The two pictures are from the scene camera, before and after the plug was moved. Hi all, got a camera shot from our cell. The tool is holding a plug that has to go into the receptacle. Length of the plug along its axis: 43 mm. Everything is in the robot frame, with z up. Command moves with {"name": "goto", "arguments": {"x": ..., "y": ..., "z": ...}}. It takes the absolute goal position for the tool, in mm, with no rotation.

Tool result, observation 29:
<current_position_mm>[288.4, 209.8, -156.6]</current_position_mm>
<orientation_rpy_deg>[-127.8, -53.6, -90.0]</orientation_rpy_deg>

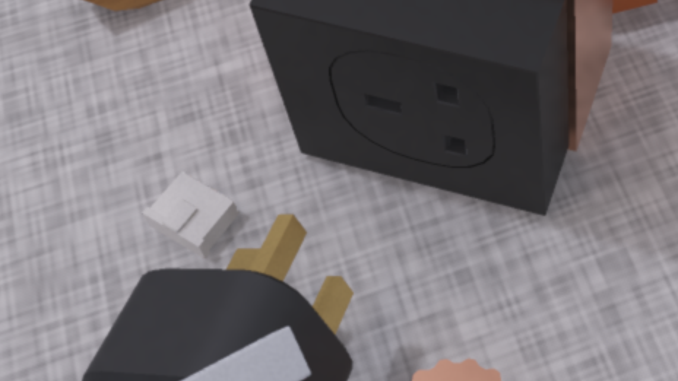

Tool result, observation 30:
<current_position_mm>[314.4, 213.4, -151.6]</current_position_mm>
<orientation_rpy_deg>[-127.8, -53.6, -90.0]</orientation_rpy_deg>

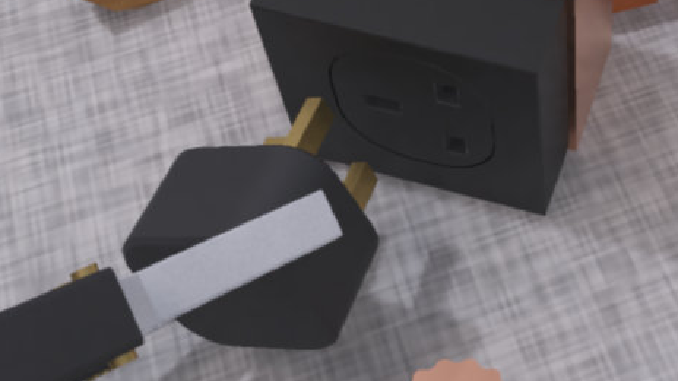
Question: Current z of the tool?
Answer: -151.6 mm

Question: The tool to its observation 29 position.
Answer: {"name": "goto", "arguments": {"x": 288.4, "y": 209.8, "z": -156.6}}

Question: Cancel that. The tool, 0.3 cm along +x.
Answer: {"name": "goto", "arguments": {"x": 317.4, "y": 213.4, "z": -151.6}}
